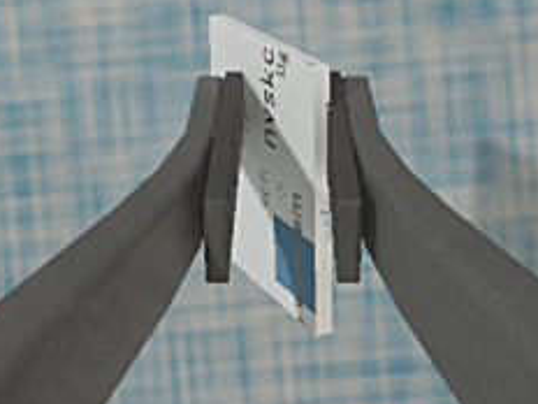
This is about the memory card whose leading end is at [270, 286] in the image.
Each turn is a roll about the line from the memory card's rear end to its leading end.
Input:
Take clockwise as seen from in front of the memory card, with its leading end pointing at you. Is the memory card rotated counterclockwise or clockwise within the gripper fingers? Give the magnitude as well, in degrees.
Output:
32° clockwise
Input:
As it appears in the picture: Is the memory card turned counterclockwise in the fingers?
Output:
Yes
